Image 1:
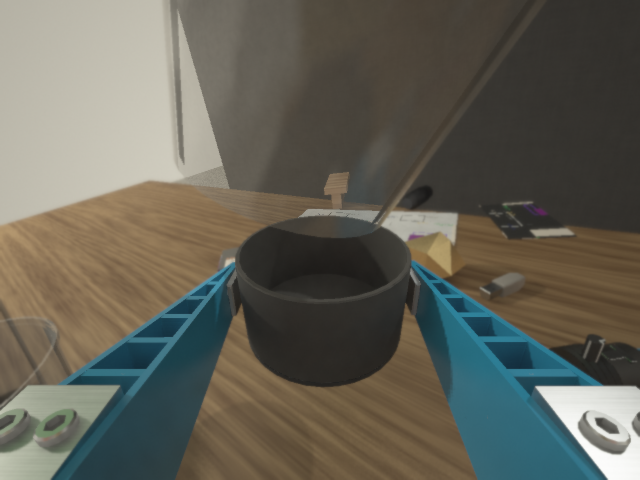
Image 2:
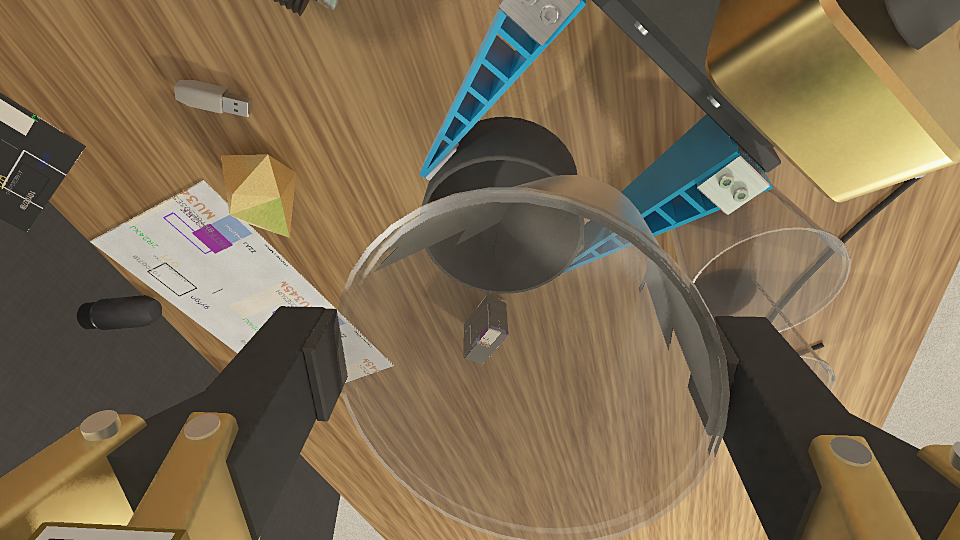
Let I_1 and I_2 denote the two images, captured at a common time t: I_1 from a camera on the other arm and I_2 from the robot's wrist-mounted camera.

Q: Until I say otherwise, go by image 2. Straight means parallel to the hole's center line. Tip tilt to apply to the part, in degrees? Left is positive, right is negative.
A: +11.0°

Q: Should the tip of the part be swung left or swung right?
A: It should be swung left.

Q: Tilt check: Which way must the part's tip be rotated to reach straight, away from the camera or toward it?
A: The tip must be rotated 18.4° toward the camera.

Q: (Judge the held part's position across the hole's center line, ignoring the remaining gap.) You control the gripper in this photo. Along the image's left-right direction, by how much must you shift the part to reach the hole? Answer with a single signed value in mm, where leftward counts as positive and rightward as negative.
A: +24.1 mm

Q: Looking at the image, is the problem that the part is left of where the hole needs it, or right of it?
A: It's right of it.

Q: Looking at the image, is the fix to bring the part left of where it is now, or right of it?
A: The fix is to bring it left.

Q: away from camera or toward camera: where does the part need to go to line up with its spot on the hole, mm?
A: away from camera, 15.1 mm

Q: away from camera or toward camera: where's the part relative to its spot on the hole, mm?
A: toward camera, 15.1 mm
